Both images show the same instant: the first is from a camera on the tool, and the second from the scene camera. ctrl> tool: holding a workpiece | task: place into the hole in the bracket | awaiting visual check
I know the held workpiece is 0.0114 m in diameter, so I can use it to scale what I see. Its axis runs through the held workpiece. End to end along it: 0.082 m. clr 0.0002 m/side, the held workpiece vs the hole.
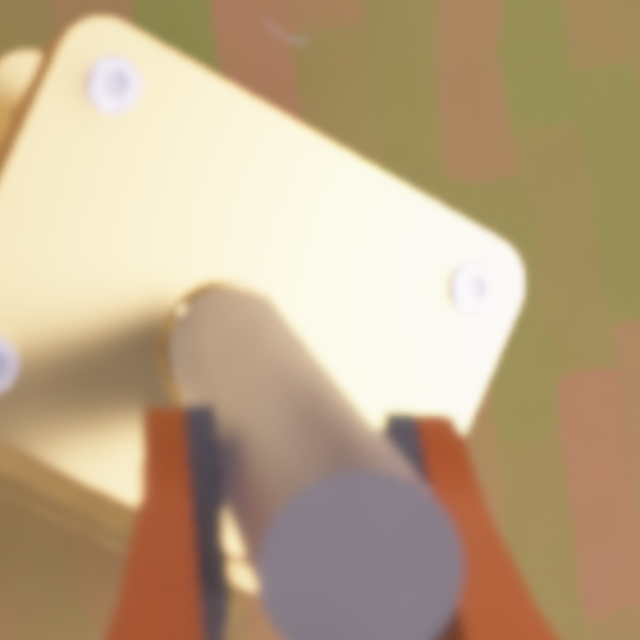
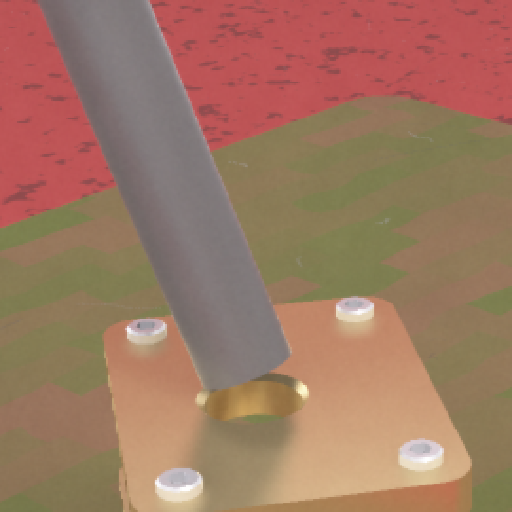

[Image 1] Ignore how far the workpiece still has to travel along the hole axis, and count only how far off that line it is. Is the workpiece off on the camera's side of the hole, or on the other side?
the camera's side
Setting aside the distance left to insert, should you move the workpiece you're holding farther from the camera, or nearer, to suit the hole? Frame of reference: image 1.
Farther
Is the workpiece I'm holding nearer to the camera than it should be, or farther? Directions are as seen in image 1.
It's nearer than it should be.
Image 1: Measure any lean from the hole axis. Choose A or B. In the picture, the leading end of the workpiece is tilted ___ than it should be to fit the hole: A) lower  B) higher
B
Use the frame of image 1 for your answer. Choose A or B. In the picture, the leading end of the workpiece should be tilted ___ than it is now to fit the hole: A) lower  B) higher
A
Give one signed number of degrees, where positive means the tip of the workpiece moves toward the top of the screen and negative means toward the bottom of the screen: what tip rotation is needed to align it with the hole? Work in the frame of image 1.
-9
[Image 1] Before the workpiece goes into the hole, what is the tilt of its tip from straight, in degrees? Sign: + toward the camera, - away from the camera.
-19°
